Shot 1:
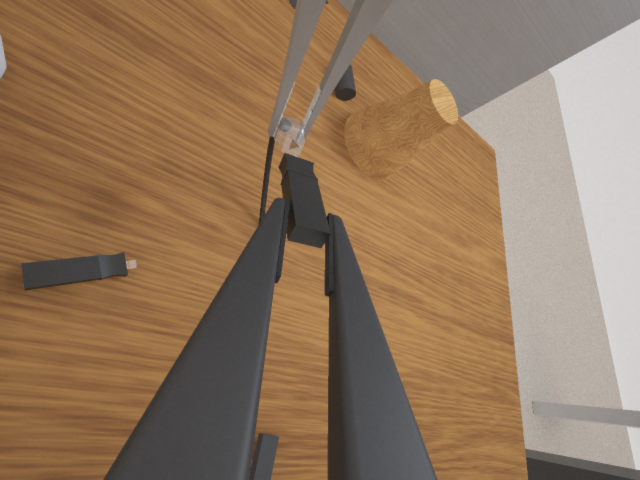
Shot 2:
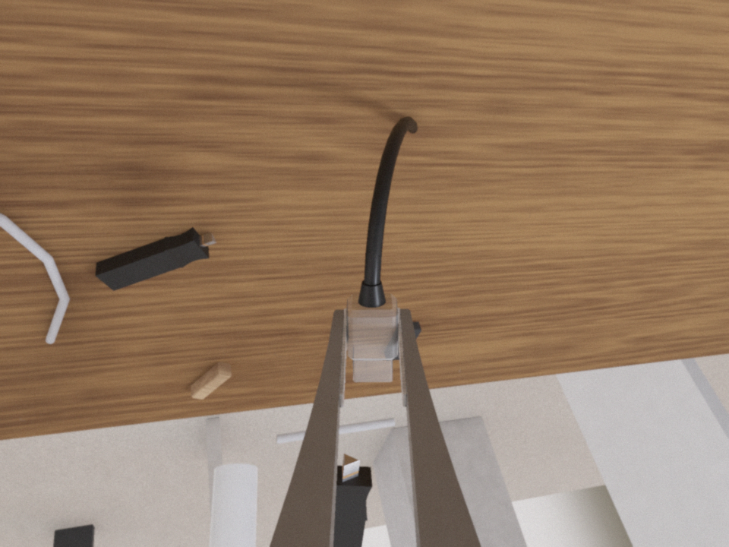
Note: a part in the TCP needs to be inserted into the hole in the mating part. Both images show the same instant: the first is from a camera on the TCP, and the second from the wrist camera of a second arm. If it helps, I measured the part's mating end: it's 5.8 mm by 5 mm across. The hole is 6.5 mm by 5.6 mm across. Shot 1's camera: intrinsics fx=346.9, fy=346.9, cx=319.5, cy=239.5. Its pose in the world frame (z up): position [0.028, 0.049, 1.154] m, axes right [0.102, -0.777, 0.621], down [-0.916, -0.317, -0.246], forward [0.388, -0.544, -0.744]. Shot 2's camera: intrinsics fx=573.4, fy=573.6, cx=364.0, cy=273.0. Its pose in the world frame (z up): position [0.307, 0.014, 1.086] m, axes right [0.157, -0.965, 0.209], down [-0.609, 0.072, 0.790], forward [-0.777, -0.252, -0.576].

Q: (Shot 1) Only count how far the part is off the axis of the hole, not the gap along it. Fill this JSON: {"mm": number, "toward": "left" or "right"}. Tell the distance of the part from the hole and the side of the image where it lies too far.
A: {"mm": 2, "toward": "left"}
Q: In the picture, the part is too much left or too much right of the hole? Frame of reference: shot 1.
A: Too much left
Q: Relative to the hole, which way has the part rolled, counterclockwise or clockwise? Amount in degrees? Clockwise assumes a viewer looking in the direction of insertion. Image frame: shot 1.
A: clockwise, 3°
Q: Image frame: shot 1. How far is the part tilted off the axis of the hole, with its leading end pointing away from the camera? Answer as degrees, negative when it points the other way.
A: 4
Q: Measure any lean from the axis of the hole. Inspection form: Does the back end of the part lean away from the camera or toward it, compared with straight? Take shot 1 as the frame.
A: The back end leans 4° toward the camera.
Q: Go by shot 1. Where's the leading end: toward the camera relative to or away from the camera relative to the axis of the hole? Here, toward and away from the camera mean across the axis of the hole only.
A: toward
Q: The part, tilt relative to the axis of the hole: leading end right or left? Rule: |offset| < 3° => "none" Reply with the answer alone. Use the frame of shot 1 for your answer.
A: right
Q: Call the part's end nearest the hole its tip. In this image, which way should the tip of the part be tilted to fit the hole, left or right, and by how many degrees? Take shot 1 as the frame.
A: Left, 6 degrees
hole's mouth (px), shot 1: (293, 145)
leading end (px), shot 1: (295, 158)
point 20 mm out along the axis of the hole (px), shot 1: (301, 164)
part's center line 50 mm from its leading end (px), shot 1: (306, 223)
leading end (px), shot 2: (349, 459)
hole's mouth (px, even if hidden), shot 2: (372, 372)
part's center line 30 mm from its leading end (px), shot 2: (341, 528)
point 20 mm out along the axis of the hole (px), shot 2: (373, 425)
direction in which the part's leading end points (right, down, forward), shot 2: [0.10, -0.90, -0.42]
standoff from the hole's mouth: 2.8 cm
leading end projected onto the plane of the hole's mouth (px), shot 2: (346, 385)
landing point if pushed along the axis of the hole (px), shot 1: (284, 131)
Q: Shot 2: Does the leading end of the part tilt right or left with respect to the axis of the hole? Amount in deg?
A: right, 7°
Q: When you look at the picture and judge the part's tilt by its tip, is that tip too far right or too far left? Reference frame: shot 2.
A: The tip is too far right.
